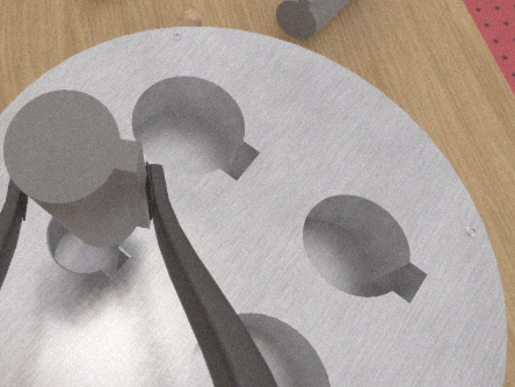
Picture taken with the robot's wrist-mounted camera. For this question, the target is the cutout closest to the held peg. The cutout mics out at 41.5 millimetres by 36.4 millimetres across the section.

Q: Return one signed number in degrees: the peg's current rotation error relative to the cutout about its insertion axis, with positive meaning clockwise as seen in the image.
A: -29

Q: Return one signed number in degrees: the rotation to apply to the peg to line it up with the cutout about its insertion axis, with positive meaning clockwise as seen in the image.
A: 29

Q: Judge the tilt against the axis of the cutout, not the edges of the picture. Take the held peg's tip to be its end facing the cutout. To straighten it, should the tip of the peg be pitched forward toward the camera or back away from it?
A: The tip should be pitched forward toward the camera.

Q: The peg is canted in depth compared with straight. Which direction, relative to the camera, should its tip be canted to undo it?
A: Toward the camera

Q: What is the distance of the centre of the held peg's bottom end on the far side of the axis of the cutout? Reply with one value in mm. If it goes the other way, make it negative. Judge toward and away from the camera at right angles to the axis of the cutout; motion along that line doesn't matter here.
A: +0.1

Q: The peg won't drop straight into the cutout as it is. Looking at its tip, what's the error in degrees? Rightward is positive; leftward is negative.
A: +8°

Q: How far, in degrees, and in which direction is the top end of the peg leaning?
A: 8° to the left

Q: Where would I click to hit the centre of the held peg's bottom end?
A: (103, 210)

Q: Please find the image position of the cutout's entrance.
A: (84, 235)

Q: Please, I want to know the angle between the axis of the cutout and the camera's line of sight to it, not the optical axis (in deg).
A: 17 deg

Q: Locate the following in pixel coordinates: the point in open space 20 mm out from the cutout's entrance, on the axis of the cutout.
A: (83, 222)

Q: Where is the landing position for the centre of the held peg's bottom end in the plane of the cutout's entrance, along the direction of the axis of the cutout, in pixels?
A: (103, 234)
